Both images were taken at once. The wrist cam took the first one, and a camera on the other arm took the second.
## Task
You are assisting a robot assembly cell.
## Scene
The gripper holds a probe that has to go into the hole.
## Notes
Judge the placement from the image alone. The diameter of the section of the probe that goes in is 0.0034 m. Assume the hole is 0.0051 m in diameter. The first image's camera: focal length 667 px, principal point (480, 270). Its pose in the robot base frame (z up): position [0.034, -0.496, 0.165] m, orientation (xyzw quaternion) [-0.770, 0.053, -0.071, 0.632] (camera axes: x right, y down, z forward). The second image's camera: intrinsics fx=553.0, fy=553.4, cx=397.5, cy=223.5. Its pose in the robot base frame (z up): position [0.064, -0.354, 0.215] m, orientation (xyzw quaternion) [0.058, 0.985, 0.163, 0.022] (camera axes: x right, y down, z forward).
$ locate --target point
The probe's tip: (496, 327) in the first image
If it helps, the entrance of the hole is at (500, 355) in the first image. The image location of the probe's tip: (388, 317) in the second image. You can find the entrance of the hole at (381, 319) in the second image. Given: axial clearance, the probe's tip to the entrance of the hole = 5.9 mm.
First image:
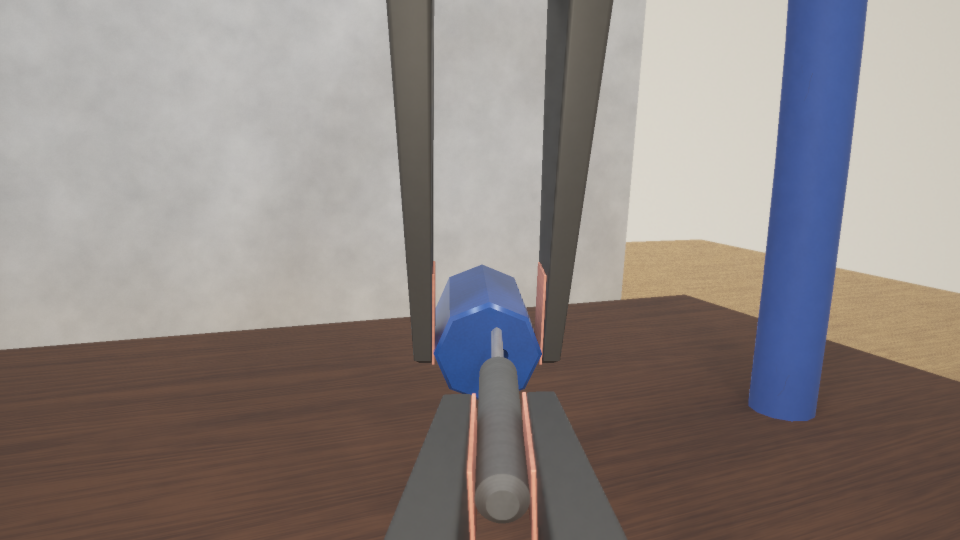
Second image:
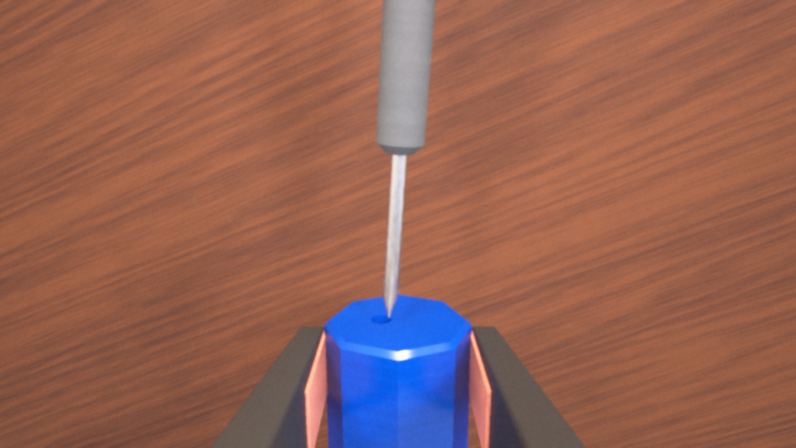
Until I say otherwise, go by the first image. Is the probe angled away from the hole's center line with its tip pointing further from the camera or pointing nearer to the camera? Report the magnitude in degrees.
3.1° further
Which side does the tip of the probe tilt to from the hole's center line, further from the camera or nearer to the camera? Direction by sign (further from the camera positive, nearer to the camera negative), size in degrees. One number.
3.1
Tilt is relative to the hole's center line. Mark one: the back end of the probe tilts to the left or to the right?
left
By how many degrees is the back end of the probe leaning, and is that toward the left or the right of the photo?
3.0°, toward the left.
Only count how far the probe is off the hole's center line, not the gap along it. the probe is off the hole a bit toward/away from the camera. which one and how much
toward, 12.2 mm
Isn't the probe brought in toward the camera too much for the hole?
Yes
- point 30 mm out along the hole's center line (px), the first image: (508, 396)
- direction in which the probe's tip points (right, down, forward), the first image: [0.01, -0.23, 0.97]
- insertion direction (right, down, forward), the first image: [-0.05, -0.27, 0.96]
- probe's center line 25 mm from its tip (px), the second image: (395, 208)
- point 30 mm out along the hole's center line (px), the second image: (380, 199)
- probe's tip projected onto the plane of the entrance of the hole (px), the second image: (389, 341)
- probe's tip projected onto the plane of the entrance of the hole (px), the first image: (495, 321)
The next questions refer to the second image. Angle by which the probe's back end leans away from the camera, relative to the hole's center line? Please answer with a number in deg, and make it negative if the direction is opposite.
-2.5
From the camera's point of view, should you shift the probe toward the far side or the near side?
The far side
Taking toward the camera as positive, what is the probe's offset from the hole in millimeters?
12.1 mm
